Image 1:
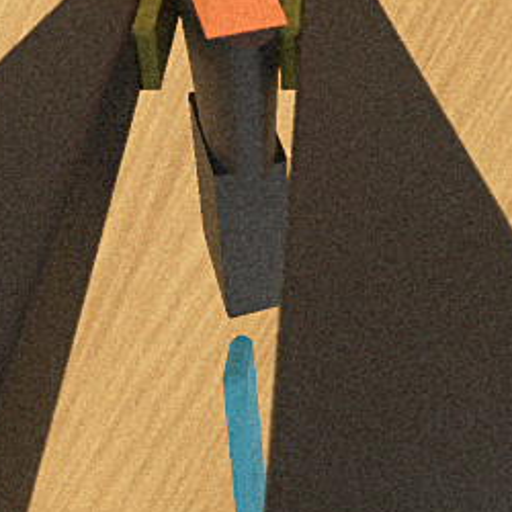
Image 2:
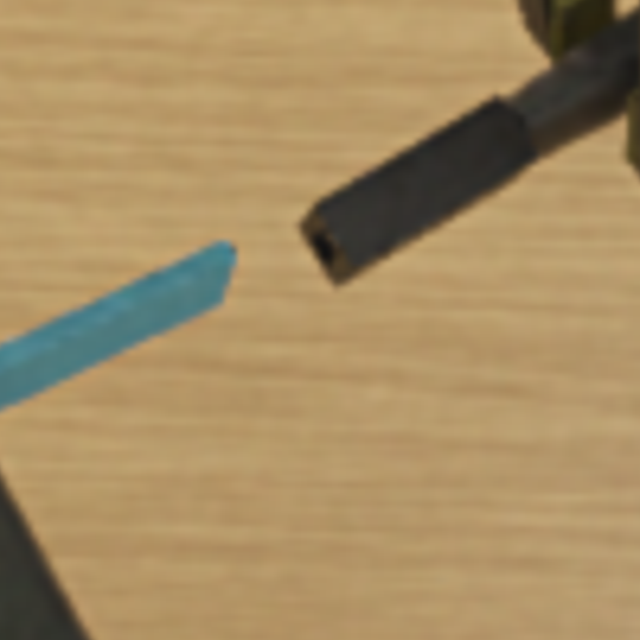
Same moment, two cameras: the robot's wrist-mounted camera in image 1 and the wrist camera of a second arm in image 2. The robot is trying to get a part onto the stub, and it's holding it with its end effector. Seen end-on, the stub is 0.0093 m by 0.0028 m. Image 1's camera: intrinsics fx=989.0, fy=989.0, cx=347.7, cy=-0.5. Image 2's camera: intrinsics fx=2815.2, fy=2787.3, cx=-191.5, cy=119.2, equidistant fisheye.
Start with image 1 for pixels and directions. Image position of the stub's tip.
(237, 354)
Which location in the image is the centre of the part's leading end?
(246, 266)
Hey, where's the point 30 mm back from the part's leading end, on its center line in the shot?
(230, 55)
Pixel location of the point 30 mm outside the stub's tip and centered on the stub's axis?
(215, 113)
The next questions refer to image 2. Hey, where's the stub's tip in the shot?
(226, 270)
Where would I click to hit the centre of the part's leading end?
(323, 248)
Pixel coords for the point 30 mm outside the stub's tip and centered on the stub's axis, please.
(470, 151)
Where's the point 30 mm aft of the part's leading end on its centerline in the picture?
(581, 93)
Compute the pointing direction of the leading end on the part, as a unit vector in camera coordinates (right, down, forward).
[-0.87, 0.50, -0.05]
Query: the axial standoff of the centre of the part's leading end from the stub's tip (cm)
1.06 cm
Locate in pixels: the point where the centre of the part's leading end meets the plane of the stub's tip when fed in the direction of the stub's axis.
(234, 291)
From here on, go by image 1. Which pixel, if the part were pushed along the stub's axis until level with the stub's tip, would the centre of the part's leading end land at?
(254, 347)
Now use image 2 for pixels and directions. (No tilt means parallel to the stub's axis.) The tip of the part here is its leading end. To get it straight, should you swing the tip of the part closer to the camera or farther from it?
closer
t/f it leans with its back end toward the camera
true
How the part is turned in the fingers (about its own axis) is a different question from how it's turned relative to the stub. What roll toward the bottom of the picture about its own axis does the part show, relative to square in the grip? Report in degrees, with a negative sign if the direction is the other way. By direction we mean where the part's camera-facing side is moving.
+18
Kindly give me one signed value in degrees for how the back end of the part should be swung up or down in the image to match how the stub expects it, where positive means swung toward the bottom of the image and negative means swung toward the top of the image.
+5°
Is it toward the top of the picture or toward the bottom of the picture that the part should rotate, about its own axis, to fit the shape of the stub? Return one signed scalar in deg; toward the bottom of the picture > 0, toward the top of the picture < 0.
-18
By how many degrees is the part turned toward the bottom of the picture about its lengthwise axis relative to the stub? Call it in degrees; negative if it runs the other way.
+18
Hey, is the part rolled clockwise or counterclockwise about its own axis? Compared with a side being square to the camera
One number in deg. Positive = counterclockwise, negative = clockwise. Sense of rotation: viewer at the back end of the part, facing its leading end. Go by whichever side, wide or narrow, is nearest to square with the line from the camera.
-4
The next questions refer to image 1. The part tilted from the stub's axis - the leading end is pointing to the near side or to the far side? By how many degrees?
far side, 19 degrees
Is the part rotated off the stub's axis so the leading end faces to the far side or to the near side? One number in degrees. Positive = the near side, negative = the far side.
-19
